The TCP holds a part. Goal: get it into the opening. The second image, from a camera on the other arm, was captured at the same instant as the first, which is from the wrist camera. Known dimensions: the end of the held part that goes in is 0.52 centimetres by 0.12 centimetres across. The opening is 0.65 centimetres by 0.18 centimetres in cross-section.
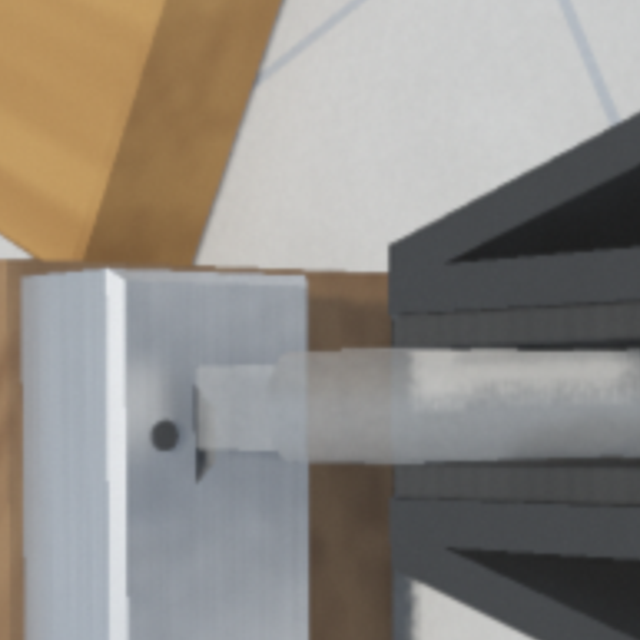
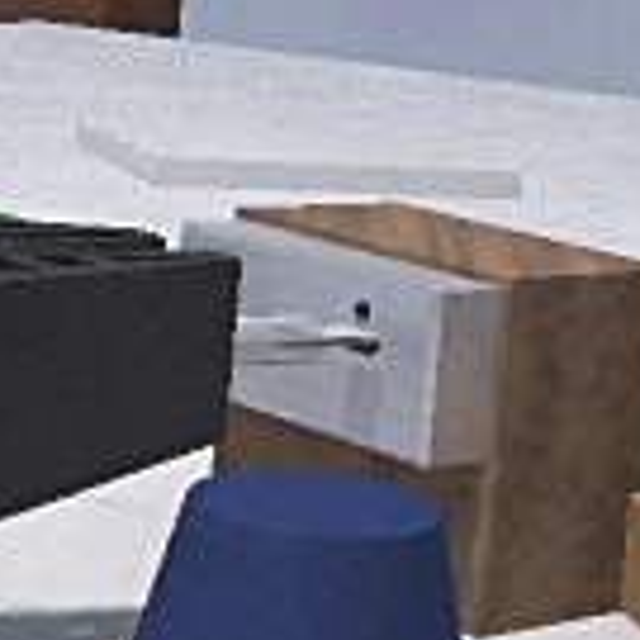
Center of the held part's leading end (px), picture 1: (204, 408)
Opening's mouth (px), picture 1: (204, 434)
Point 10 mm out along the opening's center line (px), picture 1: (323, 435)
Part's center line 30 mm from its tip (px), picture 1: (615, 404)
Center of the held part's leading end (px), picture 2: (362, 336)
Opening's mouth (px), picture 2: (360, 346)
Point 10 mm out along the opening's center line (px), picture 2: (286, 352)
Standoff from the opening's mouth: 1.5 mm
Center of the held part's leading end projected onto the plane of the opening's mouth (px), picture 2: (373, 335)
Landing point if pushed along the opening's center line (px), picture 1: (187, 408)

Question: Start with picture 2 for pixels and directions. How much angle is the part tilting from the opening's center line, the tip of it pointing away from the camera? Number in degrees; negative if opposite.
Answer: 0.3

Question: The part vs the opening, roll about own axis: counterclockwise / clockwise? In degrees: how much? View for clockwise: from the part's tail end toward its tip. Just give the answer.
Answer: 0.0°

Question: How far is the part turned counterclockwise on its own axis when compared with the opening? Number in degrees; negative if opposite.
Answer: 0.0

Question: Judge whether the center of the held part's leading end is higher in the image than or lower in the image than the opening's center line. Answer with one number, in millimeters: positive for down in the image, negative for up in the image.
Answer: -1.0

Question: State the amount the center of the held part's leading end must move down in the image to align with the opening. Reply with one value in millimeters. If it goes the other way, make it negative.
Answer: 1.0

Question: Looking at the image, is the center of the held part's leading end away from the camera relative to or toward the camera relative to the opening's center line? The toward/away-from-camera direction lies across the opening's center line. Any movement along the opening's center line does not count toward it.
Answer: Toward

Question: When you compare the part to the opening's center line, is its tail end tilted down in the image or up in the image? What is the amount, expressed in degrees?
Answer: Up, 1.3°

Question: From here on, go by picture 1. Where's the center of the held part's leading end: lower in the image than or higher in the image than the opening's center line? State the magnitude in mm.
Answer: Higher, 1.7 mm

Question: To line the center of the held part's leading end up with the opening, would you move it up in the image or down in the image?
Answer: Down
